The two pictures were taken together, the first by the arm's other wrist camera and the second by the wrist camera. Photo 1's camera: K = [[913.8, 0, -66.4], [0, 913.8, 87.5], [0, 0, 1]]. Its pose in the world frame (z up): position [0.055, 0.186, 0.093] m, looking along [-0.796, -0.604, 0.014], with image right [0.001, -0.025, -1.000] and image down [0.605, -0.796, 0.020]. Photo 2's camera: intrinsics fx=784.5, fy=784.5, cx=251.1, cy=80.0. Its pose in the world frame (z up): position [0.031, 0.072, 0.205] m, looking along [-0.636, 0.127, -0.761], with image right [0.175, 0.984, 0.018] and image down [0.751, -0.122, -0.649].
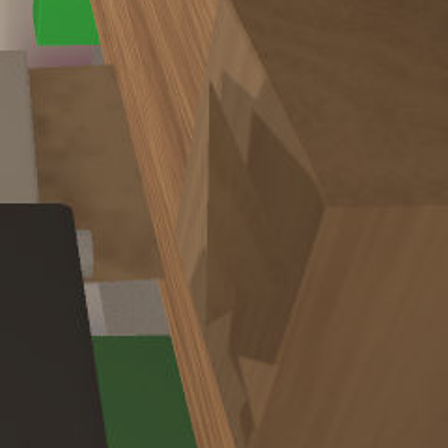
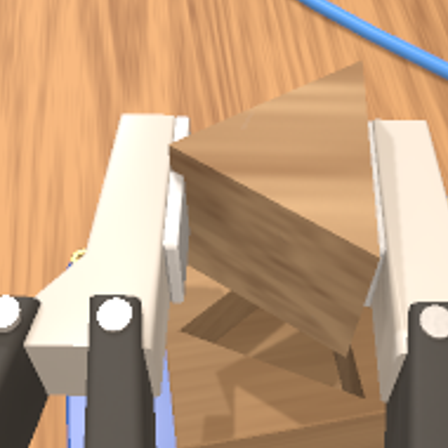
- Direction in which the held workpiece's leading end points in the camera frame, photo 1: [1.00, -0.05, 0.02]
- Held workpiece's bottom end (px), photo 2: [287, 263]
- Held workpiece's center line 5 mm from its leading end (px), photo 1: [91, 206]
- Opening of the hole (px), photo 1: [230, 224]
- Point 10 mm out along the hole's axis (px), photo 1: [157, 225]
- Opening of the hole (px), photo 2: [287, 313]
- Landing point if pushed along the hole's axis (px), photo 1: [223, 203]
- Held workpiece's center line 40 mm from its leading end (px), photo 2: [302, 149]
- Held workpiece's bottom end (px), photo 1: [127, 204]

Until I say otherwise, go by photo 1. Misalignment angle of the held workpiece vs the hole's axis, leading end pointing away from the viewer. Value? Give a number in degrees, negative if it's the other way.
1

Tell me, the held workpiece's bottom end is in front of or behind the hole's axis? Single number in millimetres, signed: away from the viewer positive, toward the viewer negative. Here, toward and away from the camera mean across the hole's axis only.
2.7

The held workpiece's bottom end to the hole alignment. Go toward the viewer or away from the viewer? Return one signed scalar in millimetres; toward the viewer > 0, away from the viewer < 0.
2.7

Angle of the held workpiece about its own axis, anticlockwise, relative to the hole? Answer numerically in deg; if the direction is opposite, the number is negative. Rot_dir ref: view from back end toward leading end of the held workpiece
-11

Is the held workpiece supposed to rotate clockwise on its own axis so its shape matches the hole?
No
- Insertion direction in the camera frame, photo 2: [-0.02, 0.65, 0.76]
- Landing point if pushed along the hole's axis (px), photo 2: [284, 294]
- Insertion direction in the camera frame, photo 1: [1.00, -0.02, -0.01]

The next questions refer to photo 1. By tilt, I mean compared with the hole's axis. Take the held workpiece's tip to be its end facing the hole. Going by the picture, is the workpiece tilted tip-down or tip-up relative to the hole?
tip-up

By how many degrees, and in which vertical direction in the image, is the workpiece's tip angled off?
2° up
